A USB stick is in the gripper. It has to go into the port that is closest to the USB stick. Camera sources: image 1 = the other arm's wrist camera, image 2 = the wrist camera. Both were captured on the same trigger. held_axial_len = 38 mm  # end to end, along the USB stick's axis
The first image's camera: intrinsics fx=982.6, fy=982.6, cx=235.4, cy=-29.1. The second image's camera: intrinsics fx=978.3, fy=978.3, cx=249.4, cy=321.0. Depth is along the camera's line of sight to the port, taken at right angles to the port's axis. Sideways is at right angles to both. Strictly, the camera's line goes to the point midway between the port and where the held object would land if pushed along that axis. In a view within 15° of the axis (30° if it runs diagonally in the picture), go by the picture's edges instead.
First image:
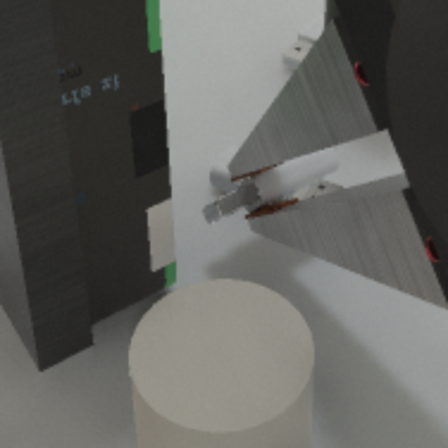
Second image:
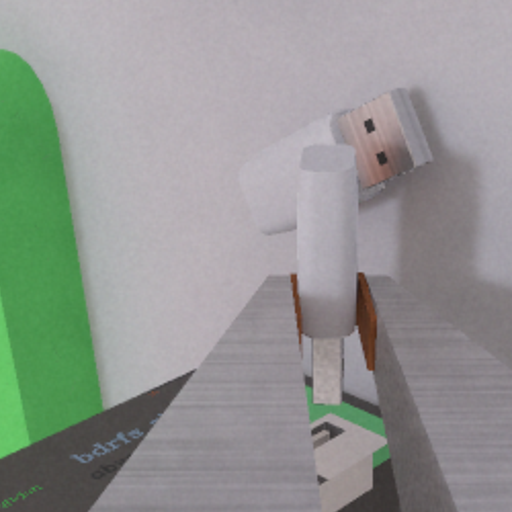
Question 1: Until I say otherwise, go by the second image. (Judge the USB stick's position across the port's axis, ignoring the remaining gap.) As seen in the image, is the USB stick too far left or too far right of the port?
Too far right
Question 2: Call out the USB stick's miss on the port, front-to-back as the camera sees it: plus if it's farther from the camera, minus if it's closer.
-5.6 mm
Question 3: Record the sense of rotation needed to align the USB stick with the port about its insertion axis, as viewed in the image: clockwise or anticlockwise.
clockwise
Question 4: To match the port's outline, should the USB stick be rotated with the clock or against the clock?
with
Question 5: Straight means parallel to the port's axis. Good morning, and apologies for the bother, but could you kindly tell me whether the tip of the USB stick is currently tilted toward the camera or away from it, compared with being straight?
Away
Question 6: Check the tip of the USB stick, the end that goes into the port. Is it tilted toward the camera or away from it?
Away from it
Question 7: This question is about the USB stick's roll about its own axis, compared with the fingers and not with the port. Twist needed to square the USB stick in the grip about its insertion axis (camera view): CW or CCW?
CCW
